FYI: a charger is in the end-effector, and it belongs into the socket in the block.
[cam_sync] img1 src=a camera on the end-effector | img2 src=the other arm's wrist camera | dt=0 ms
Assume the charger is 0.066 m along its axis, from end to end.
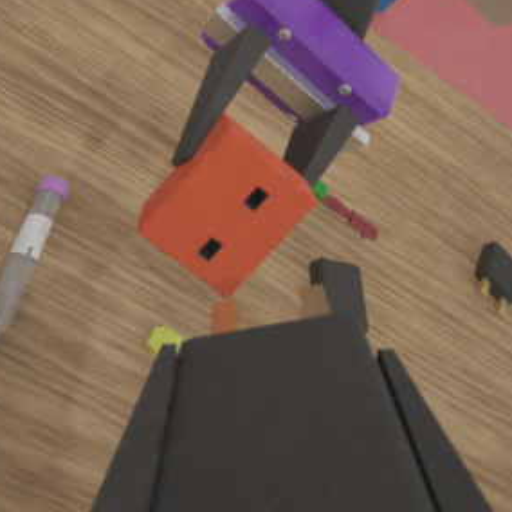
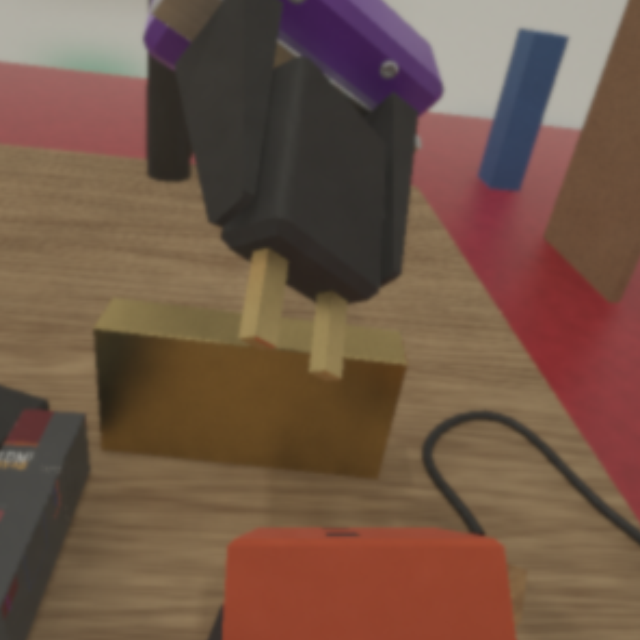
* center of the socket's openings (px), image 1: [232, 224]
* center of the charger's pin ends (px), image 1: [268, 299]
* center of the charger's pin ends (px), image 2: [293, 362]
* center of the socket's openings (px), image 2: [338, 531]
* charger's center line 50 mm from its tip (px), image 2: [317, 160]
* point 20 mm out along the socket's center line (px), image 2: [336, 415]
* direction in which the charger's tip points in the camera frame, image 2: [-0.10, 0.89, -0.45]
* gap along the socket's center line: 30.4 mm
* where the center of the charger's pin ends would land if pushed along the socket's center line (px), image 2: [292, 531]
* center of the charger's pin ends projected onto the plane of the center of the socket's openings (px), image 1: [252, 238]
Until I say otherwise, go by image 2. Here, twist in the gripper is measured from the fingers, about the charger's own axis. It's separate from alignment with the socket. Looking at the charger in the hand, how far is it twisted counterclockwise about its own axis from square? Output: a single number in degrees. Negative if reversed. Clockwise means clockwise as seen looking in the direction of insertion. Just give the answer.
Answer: 12
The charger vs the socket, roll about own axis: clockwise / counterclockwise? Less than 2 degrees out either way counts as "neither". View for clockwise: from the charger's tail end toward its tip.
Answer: clockwise
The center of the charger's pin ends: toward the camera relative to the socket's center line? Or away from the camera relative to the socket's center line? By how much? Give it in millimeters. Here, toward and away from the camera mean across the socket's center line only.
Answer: toward, 0.5 mm
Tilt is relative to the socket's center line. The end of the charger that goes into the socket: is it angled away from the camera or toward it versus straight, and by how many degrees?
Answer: Toward the camera, 3°
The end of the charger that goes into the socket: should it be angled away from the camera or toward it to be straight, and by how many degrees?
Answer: Away from the camera, 3°
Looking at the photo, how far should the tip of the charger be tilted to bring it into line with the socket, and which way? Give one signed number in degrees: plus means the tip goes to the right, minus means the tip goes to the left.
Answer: 6°
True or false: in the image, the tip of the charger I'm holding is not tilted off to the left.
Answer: False
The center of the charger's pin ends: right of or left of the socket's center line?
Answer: left
